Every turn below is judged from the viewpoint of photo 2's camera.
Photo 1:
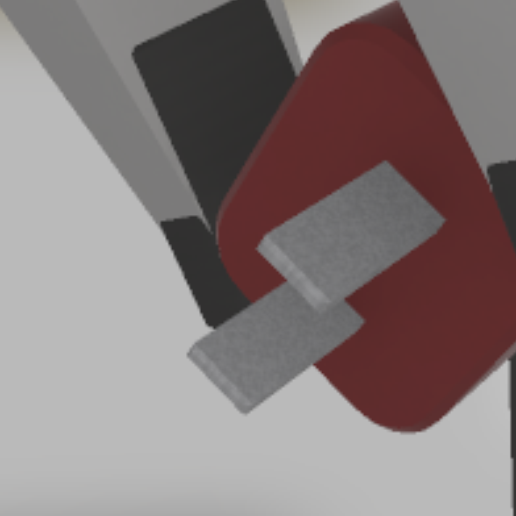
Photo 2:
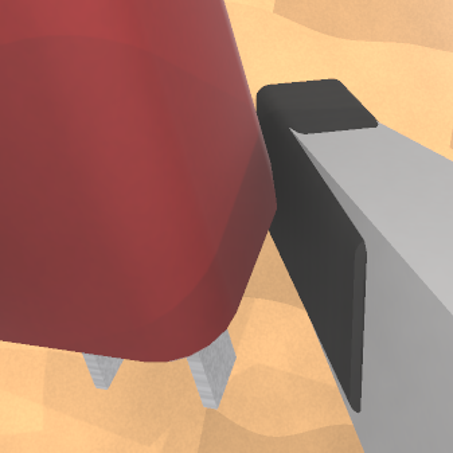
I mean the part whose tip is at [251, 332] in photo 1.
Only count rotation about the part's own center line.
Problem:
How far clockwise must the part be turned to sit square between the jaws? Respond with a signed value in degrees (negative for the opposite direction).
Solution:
-31
